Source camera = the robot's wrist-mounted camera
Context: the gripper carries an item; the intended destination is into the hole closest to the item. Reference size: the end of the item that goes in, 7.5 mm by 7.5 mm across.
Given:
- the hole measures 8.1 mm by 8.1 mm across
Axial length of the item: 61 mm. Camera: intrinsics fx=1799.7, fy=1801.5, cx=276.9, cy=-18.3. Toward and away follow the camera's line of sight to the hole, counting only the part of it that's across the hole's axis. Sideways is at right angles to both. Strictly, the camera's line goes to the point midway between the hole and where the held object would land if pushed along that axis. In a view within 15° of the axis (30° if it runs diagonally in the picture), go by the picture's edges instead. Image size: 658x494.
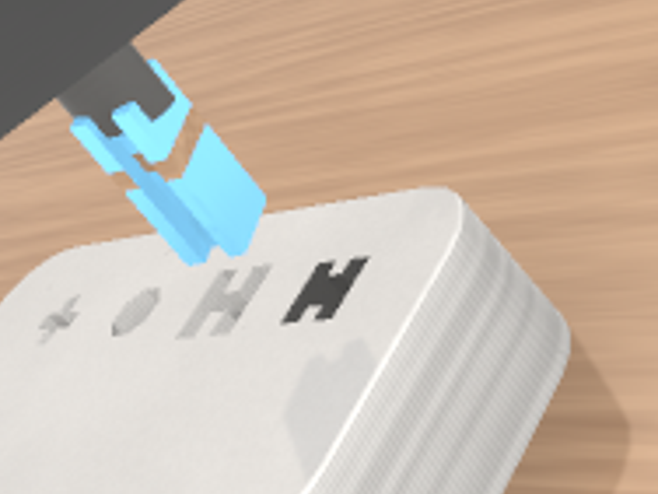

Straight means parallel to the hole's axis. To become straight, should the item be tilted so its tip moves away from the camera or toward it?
It should be tilted so its tip moves toward the camera.
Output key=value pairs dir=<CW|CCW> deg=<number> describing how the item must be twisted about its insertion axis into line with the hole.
dir=CW deg=13.5
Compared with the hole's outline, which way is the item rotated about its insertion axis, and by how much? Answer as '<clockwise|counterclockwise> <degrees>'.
counterclockwise 13.5
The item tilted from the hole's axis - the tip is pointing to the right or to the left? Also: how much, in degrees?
left, 2.5°
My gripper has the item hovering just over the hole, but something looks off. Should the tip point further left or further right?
Further right.
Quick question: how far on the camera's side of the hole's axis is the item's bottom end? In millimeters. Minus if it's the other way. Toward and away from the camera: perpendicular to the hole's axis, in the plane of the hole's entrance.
0.9
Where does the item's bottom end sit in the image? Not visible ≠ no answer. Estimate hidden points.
(228, 233)
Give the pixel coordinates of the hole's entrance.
(324, 290)
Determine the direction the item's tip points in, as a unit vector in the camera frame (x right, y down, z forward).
[0.53, 0.72, 0.45]
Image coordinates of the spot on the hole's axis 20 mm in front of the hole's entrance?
(204, 157)
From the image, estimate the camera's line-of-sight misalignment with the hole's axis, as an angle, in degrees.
63.8°
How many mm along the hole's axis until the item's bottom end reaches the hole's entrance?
12.5 mm
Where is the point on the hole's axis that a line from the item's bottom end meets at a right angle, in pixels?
(250, 208)
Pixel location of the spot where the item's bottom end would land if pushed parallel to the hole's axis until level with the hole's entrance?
(304, 315)
